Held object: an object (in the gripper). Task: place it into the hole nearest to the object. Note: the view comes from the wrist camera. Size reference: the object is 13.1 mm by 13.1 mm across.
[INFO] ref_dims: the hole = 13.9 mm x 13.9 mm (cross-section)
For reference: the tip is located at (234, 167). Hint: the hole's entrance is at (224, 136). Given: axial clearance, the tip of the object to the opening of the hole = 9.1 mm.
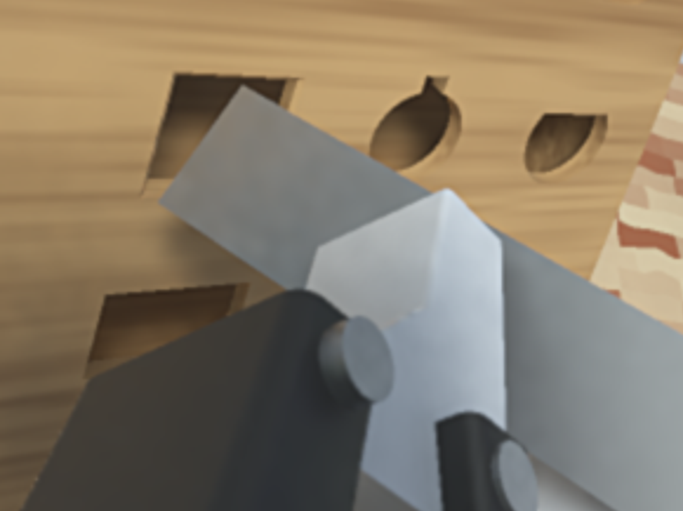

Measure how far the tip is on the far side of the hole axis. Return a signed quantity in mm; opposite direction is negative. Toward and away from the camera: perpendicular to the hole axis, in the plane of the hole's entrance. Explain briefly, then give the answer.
Tip at (234, 167), hole at (224, 136)
Gap along the axis ≈ 9.1 mm
Pushed straight in, it lands at (203, 122)
Its miss has a component of 23.9 px to the near side
Scale that way ≈ 7.49 px/mm
Offset = 23.9 / 7.49 = 3.2 mm
=> -3.2

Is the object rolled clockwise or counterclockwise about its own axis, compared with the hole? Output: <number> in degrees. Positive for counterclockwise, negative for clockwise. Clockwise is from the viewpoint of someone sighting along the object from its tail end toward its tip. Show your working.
Across its tip, its midline runs from (193, 224) to (273, 112)
Matched to the hole, that would run from (219, 225) to (248, 107)
So it's rolled about 35° clockwise
=> -35

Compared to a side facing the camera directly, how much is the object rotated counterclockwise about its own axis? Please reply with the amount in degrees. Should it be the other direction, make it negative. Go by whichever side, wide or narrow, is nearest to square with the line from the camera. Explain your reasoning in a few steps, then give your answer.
Across its tip, its midline runs from (193, 224) to (273, 112)
Square to the camera, that would run from (195, 225) to (271, 111)
So it's rolled about 3° clockwise
=> -3

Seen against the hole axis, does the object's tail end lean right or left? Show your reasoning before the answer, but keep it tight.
Tip at (234, 167)
30 mm back along its center line: (475, 316)
If it were straight, that would be at (371, 366)
The difference has a component of 116.8 px right
At about 12.48 px/mm, that's 116.8 / 12.48 = 9.4 mm
Its tail end leans asin(9.4 / 30) = 18° that way, so its tip points left
=> Right

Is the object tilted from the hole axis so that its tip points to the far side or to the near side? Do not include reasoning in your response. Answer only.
Near side

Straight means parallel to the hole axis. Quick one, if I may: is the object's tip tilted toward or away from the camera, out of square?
Toward
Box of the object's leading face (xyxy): [157, 85, 300, 244]
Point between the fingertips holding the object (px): (503, 334)
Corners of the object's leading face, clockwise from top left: (242, 85), (300, 137), (226, 244), (157, 202)
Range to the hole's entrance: 12.0 cm
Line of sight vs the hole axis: 38°
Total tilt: 22°
